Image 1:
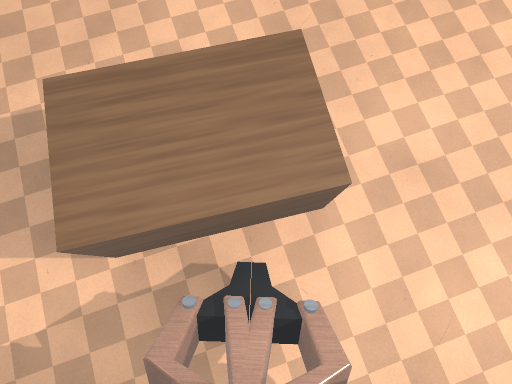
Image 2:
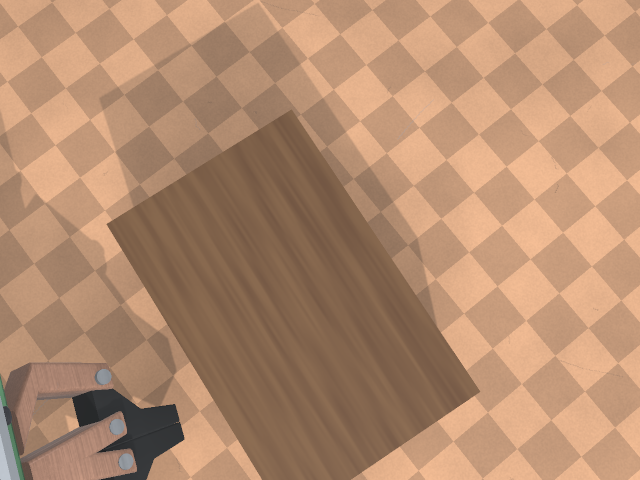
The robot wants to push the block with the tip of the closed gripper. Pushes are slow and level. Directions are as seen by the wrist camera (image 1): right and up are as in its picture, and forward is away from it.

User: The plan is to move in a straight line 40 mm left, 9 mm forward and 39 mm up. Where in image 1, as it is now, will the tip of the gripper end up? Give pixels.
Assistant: (159, 179)

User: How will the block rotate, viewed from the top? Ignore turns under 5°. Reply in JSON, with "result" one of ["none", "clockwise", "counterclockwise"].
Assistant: {"result": "clockwise"}
